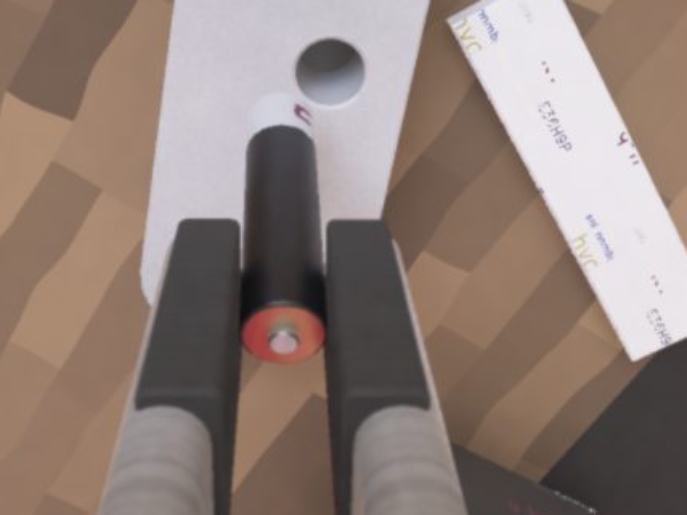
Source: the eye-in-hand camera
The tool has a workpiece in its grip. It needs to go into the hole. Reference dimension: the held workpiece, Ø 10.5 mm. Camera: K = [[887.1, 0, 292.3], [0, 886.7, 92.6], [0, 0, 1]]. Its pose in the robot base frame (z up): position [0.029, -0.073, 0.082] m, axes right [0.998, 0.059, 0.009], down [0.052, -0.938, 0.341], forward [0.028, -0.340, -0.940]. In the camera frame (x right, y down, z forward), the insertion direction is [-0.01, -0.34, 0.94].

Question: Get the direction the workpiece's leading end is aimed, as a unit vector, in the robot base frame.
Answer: [-0.02, 0.23, -0.97]
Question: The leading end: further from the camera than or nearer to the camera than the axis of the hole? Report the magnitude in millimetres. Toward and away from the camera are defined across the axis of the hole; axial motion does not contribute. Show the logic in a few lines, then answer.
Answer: Leading end at (280, 119), hole at (330, 74)
Gap along the axis ≈ 8.8 mm
Pushed straight in, it lands at (280, 100)
Its miss has a component of 22.6 px further from the camera
Scale that way ≈ 5.67 px/mm
Offset = 22.6 / 5.67 = 4.0 mm
So: further, 4.0 mm
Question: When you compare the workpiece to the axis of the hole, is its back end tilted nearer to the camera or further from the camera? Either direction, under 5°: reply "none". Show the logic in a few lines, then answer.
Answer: Leading end at (280, 119)
30 mm back along its center line: (282, 251)
If it were straight, that would be at (279, 207)
The difference has a component of 47.4 px further from the camera
At about 6.95 px/mm, that's 47.4 / 6.95 = 6.8 mm
Its back end leans asin(6.8 / 30) = 13° that way, so its leading end points nearer to the camera
So: further
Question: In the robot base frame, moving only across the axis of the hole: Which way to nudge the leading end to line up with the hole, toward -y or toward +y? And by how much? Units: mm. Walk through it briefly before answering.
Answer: Move to the right ≈ 8.5 mm, along [0.99, 0.13, 0.00]
Move further from the camera ≈ -4.0 mm, along [0.13, -0.99, 0.00]
y: 8.5 × 0.13 + -4.0 × -0.99 = 5.1 mm
So: +y, 5.1 mm
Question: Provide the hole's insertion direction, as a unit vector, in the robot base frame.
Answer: [0.00, 0.00, -1.00]
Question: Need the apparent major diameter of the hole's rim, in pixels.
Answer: 70 px
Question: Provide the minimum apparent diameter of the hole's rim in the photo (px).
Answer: 66 px
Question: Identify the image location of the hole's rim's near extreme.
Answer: (328, 40)
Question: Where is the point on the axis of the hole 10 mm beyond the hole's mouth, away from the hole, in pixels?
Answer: (333, 94)
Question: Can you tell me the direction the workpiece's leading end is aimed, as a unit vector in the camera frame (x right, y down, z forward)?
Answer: [-0.02, -0.55, 0.84]
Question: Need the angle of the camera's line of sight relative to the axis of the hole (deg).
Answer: 19°
